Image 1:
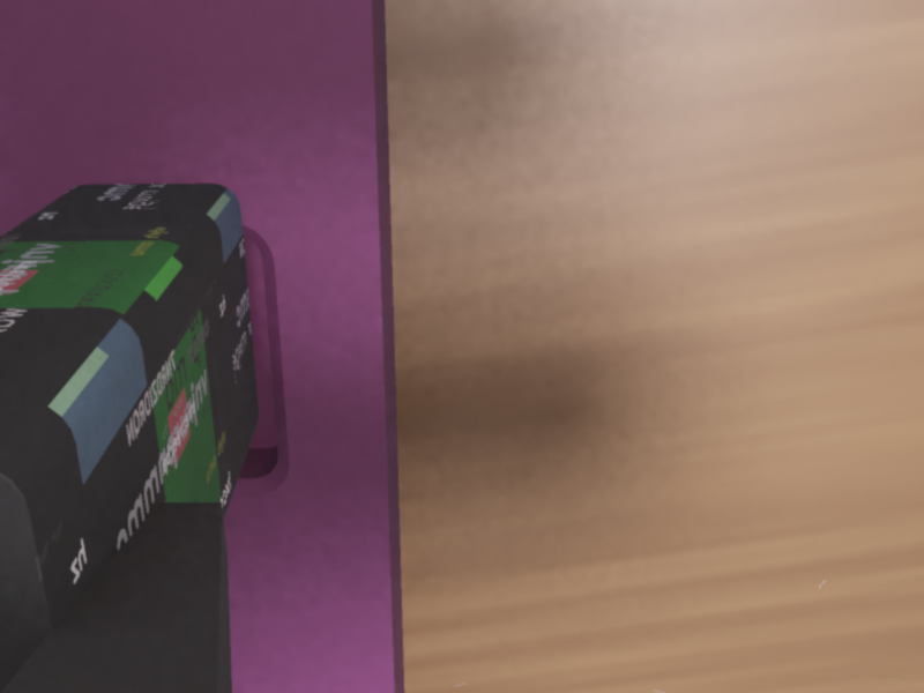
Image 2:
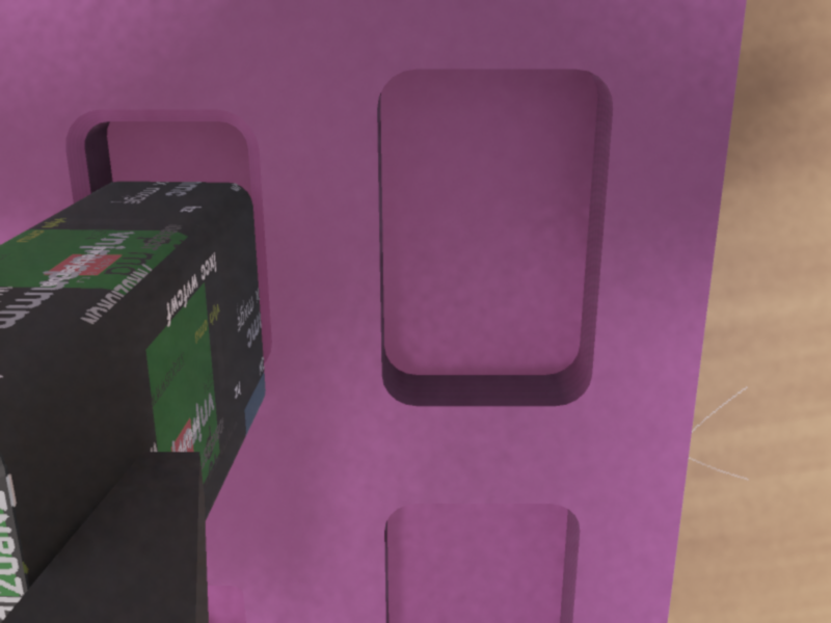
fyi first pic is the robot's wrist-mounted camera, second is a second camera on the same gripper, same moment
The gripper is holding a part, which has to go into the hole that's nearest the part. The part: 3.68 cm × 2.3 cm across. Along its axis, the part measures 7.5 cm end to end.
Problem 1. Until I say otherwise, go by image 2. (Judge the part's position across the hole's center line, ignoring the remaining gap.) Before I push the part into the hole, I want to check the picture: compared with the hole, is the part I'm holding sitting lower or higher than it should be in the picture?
lower
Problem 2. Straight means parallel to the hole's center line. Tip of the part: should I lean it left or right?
Left.
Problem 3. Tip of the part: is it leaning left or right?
Right.
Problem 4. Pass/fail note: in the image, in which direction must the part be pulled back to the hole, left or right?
Left
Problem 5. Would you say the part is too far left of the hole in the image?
No
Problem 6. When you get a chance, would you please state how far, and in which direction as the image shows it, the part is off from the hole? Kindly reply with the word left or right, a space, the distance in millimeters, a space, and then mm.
right 1.3 mm
